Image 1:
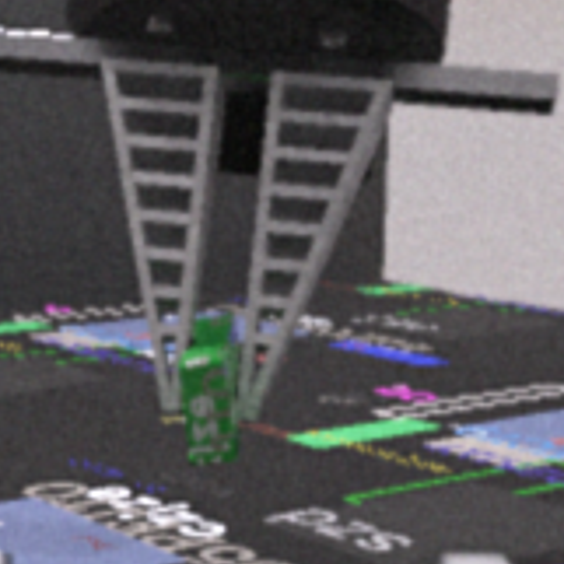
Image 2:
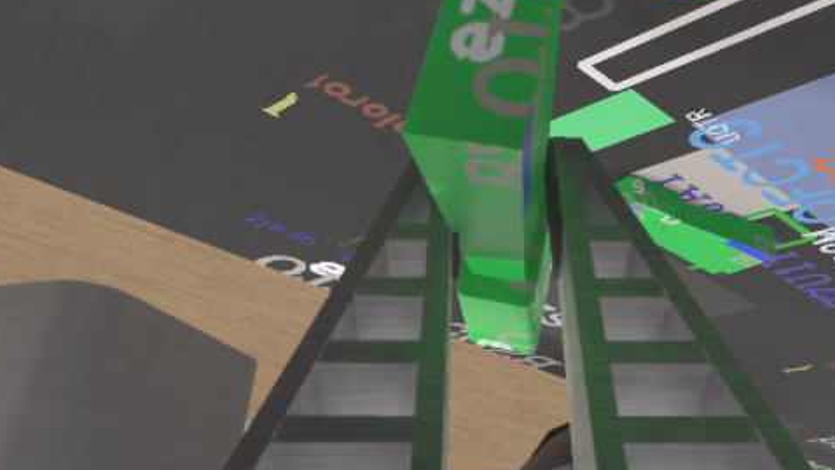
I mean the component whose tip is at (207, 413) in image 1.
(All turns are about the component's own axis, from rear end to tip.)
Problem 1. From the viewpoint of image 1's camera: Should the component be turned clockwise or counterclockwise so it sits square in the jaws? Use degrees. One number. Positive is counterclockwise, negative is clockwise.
-12
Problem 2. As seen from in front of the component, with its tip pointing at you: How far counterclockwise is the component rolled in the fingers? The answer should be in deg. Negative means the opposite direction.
12
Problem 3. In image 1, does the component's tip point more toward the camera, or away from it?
toward
